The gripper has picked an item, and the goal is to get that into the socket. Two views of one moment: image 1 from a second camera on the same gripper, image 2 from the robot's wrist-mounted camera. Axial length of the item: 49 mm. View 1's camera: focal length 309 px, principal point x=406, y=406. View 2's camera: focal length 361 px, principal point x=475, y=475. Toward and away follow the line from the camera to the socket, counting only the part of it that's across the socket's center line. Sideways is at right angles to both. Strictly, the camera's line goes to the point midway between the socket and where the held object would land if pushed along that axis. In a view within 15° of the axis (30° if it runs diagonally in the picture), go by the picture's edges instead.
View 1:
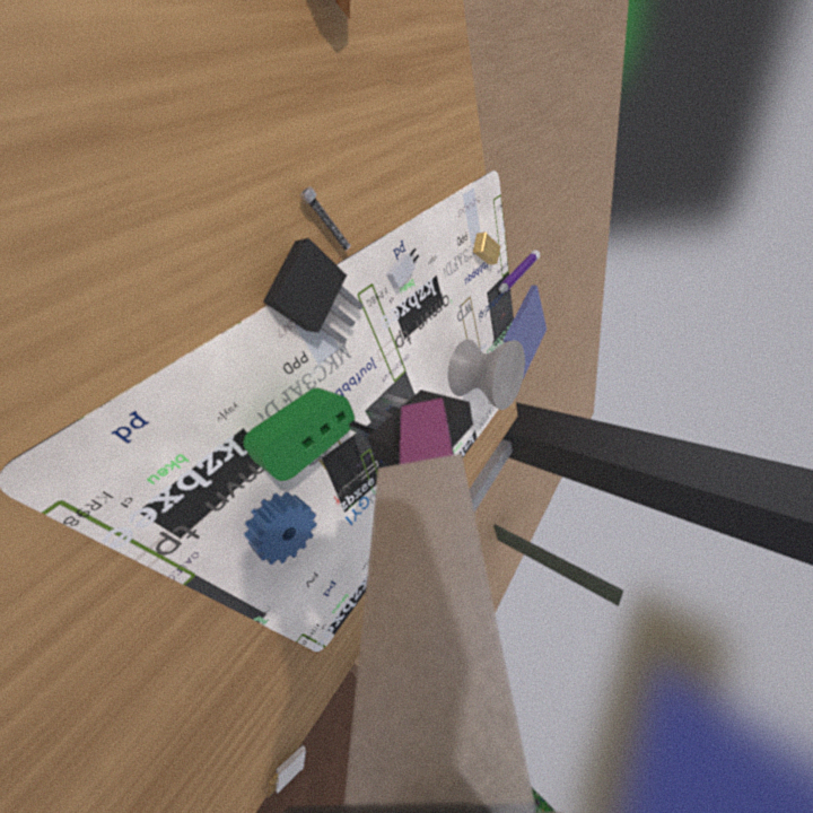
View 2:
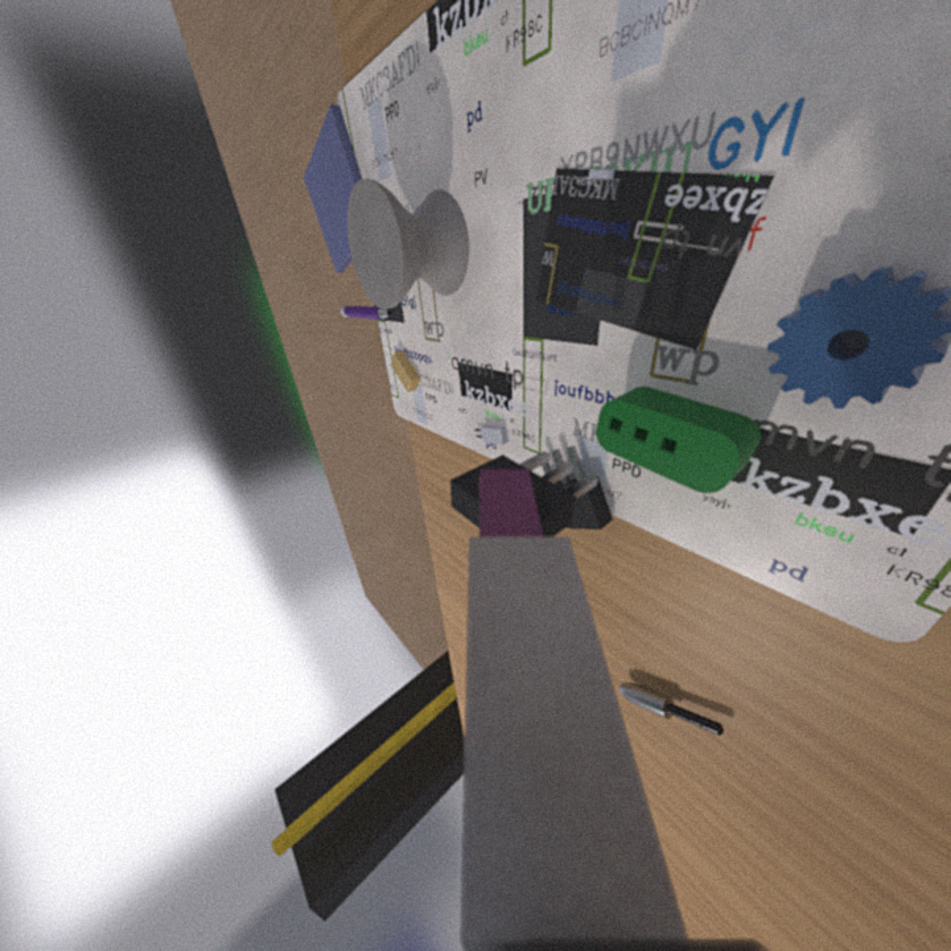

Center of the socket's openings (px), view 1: x=325, y=429
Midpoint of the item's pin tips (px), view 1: x=368, y=411
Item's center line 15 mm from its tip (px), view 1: x=389, y=418
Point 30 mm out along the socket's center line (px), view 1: x=359, y=446
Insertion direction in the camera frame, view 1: [-0.73, -0.23, 0.64]
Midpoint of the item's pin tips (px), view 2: x=569, y=467
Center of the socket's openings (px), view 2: x=640, y=434
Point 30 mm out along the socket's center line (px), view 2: x=599, y=459
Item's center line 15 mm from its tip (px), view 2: x=546, y=480
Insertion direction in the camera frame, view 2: [0.76, -0.38, 0.54]
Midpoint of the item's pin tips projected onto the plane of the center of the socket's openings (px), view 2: x=605, y=445
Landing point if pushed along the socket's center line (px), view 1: x=337, y=399

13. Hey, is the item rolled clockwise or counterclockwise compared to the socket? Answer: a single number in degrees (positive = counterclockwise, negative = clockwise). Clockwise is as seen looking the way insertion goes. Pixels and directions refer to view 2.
0

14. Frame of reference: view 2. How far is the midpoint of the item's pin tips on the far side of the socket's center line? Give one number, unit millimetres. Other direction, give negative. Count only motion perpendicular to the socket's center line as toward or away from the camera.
17.6

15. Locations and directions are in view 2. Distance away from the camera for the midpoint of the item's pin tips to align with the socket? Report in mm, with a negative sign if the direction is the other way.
-17.6
